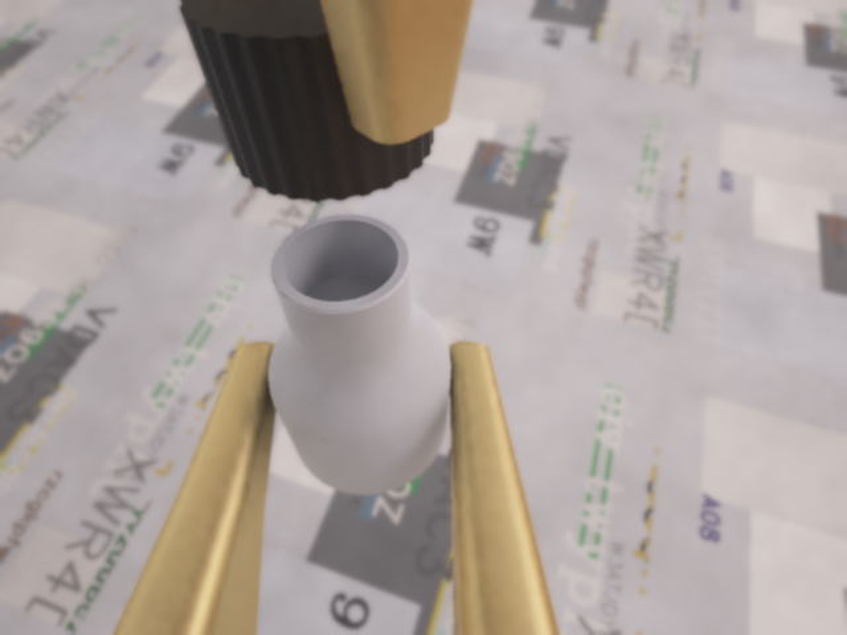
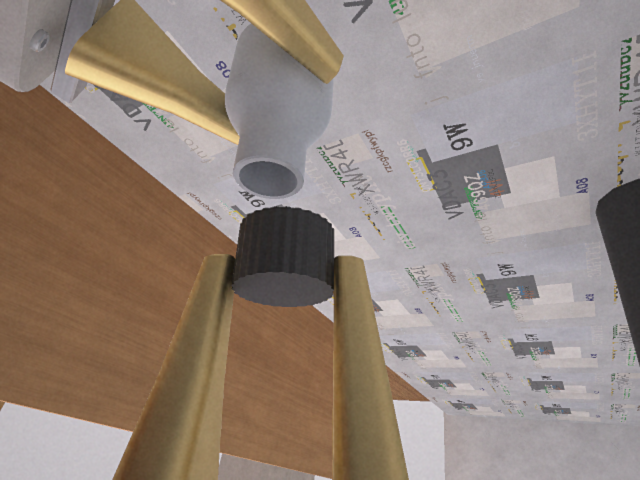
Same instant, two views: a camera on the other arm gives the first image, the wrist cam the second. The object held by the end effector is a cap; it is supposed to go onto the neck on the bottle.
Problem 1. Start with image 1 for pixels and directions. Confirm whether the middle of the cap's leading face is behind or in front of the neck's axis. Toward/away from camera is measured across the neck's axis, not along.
behind
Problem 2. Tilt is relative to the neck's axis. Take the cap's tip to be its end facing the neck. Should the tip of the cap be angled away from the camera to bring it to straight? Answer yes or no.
yes
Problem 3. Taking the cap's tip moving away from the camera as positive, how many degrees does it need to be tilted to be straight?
2°
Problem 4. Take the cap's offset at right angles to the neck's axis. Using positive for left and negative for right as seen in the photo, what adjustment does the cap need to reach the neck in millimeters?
+1.6 mm
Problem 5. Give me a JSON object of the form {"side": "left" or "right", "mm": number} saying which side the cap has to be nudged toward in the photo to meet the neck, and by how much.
{"side": "left", "mm": 1.6}
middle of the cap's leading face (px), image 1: (335, 141)
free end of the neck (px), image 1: (341, 257)
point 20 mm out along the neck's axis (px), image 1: (311, 99)
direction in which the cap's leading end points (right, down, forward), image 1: [0.02, 0.64, 0.77]
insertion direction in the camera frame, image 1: [0.00, 0.62, 0.78]
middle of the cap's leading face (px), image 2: (287, 231)
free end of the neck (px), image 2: (268, 180)
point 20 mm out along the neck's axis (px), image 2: (257, 254)
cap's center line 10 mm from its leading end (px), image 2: (284, 270)
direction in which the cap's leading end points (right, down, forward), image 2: [0.02, -0.89, 0.46]
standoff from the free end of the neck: 11.4 mm
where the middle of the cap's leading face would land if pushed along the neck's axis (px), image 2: (291, 191)
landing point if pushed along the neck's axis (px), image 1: (347, 219)
